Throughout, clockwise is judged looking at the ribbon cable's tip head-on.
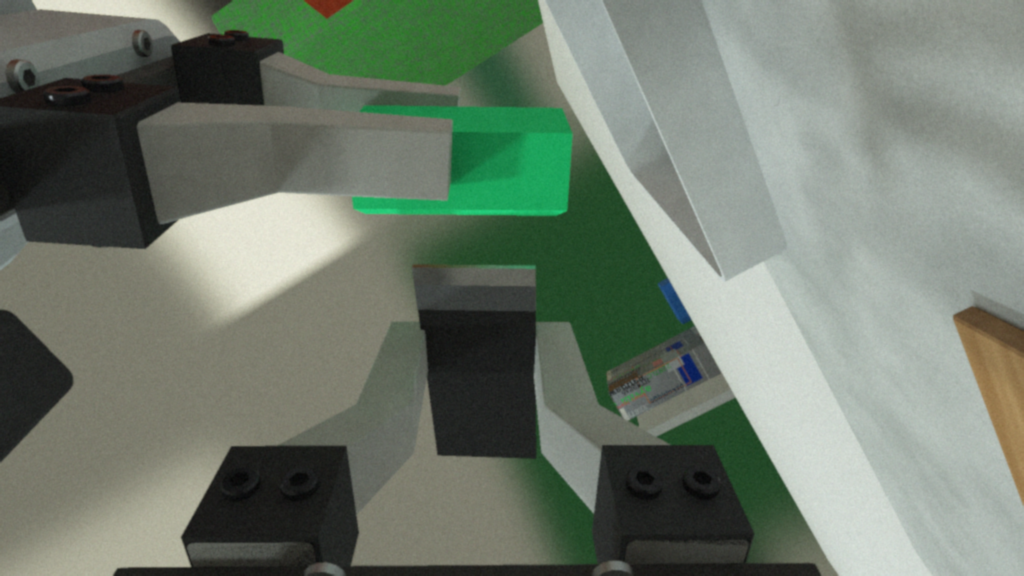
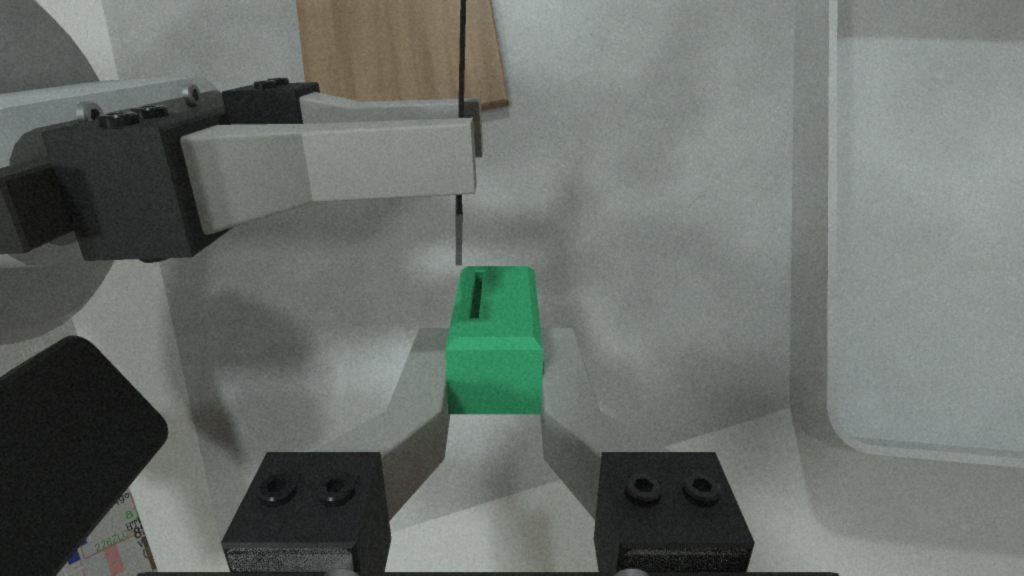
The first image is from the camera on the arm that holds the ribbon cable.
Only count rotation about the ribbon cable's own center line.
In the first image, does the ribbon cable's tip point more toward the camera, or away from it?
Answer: Toward
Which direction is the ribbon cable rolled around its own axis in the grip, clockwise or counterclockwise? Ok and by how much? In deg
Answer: 5° clockwise
